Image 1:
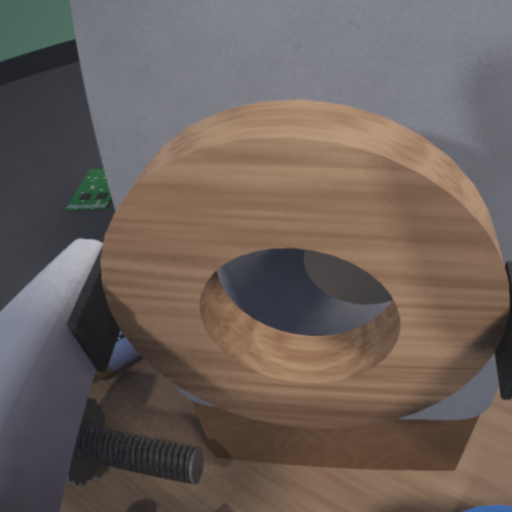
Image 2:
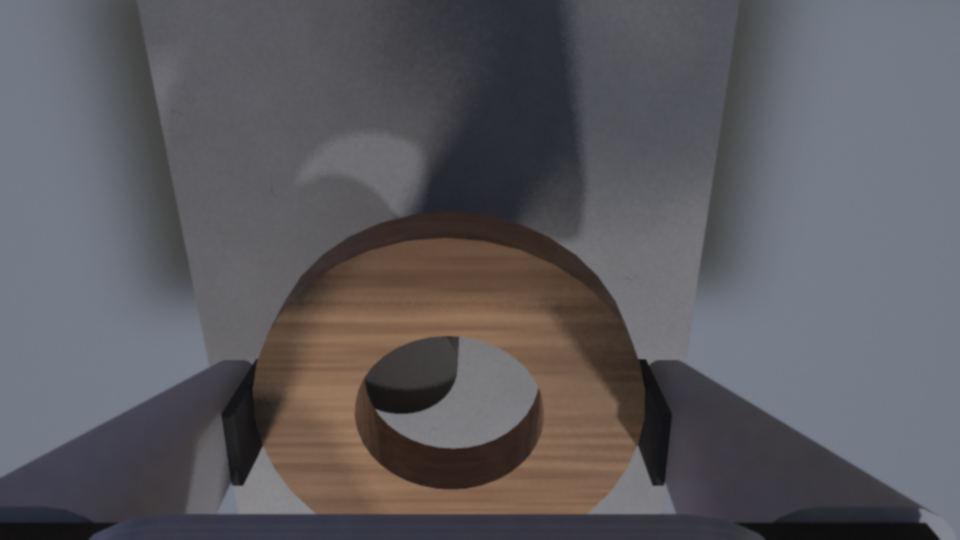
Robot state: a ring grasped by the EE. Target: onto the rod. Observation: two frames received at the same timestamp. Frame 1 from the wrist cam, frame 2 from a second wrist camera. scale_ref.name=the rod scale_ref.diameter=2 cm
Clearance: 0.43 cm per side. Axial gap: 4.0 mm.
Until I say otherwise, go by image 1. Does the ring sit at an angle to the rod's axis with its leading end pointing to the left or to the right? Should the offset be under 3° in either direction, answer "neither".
neither

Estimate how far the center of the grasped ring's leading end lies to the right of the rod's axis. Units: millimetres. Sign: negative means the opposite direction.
-9.1

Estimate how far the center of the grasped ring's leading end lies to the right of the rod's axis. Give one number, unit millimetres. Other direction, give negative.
-9.1
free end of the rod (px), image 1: (365, 261)
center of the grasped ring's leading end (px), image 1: (306, 276)
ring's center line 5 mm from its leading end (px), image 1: (302, 300)
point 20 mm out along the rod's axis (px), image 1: (362, 362)
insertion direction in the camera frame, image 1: [0.00, -0.65, 0.76]
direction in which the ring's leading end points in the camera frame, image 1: [0.00, -0.65, 0.76]
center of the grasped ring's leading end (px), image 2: (451, 379)
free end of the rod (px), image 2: (398, 366)
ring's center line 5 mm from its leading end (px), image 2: (450, 397)
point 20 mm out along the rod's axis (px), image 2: (384, 444)
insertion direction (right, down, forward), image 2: [0.00, -0.44, 0.90]
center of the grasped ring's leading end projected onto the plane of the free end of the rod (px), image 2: (452, 365)
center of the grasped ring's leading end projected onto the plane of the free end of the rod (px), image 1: (308, 259)

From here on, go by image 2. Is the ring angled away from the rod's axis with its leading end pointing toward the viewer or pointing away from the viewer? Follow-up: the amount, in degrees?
0°
